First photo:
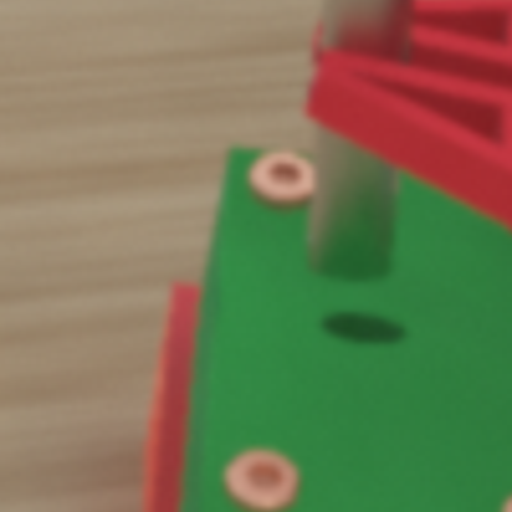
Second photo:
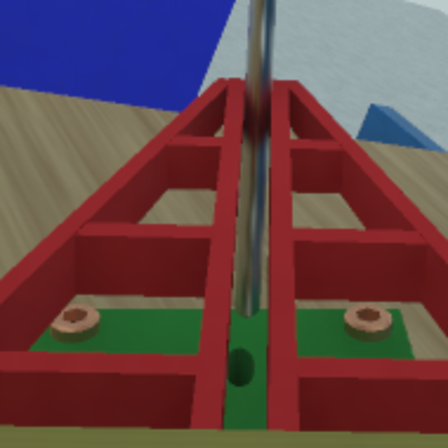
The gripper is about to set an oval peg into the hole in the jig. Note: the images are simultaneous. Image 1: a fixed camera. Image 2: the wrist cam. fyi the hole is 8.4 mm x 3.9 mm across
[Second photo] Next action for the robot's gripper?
Tilt the oval peg's rear end 7° closer to the camera, pivoting on its tip. Roll it 2° counterclockwise, as seen from its rear end. Shift the oval peg 0.7 mm left and 2.6 mm closer to the camera. Then guide it straight in.
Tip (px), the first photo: x=348, y=269
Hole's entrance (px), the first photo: x=362, y=328
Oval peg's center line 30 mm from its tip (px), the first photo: x=366, y=28
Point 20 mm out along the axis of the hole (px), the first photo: x=400, y=182
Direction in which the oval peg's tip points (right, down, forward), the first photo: [0.08, 0.68, 0.73]
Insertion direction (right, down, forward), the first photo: [-0.03, 0.65, 0.76]
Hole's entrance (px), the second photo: x=239, y=366
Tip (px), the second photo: x=247, y=305
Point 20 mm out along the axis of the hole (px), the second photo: x=244, y=220
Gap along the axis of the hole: 7.0 mm
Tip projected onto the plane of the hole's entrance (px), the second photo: x=245, y=354
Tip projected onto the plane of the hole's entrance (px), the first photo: x=336, y=319
